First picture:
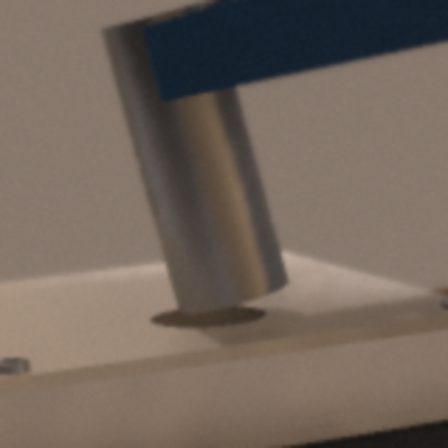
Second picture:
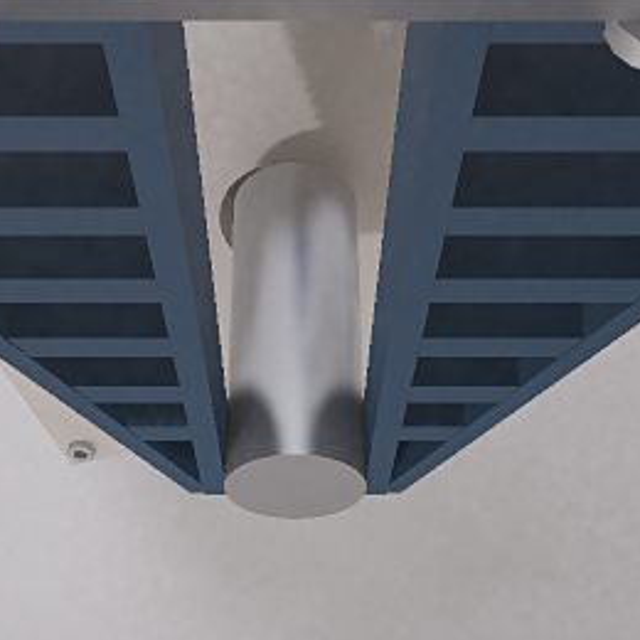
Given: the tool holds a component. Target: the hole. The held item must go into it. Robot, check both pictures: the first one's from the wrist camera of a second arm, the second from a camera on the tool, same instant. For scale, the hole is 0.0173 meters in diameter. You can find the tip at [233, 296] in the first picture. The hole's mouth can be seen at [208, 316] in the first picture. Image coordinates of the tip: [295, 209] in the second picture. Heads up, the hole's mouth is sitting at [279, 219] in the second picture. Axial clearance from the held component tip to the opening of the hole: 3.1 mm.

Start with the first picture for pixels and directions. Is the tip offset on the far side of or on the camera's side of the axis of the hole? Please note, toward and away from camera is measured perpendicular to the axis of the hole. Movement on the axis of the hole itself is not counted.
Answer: camera's side
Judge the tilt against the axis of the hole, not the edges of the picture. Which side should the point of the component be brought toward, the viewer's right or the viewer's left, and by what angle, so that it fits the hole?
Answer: The viewer's left, 12°
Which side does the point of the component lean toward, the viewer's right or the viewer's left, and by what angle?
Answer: The viewer's right, 12°
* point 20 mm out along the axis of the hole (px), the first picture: [200, 182]
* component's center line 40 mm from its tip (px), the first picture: [161, 33]
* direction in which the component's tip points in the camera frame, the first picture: [0.26, 0.96, 0.13]
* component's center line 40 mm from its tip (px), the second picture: [295, 467]
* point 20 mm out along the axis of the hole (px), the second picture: [284, 313]
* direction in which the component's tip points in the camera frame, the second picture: [0.00, -0.92, 0.40]
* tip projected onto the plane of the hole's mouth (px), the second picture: [294, 196]
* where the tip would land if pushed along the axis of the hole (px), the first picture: [235, 316]
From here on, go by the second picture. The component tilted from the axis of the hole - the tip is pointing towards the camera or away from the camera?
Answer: towards
